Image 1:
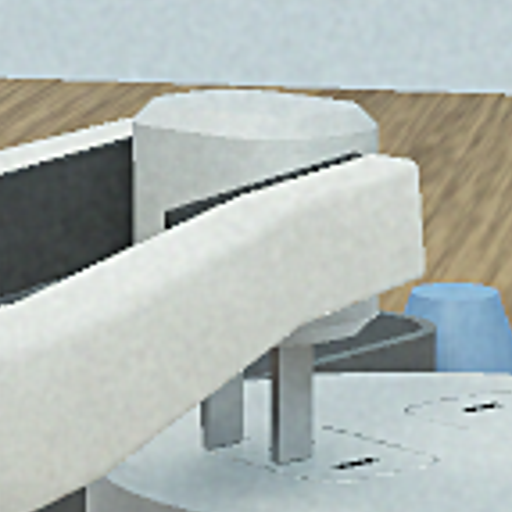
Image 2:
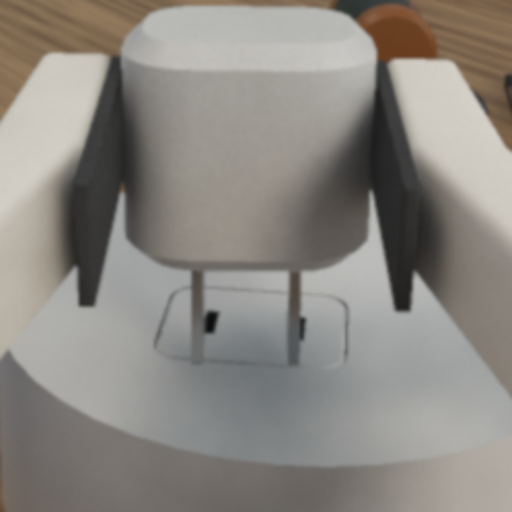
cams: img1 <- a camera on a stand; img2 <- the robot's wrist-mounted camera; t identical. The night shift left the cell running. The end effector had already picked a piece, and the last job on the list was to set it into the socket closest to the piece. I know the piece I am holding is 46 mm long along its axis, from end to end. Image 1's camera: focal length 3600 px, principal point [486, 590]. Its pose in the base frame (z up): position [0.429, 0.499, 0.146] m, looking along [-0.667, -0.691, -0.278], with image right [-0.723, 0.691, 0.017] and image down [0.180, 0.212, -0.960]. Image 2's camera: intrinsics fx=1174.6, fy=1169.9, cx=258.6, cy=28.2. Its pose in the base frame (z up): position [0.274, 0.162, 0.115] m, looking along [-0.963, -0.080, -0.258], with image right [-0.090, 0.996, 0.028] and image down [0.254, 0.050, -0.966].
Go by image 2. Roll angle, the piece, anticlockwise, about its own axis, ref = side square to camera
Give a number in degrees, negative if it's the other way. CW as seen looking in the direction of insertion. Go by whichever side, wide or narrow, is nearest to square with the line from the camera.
0

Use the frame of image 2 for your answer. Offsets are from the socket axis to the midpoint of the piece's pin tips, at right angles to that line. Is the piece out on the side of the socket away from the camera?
No

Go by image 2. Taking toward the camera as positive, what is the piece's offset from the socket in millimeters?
11.4 mm

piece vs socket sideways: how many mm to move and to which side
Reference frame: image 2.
1.1 mm, right

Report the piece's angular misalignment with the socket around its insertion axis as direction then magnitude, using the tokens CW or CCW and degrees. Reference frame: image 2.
CCW 5

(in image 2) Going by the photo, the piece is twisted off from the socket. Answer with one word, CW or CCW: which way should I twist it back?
CW
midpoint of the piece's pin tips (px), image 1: [257, 453]
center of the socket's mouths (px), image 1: [323, 454]
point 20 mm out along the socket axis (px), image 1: [324, 306]
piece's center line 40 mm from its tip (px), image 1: [255, 148]
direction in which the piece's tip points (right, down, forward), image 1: [-0.01, 0.96, 0.26]
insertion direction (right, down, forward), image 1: [-0.02, 0.96, 0.28]
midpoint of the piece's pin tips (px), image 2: [245, 354]
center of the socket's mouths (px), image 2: [254, 325]
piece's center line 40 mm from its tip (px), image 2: [248, 68]
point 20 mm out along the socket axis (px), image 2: [258, 196]
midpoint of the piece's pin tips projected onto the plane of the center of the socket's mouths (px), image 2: [245, 367]
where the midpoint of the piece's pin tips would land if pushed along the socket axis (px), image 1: [257, 468]

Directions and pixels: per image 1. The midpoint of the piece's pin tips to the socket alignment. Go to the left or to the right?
right
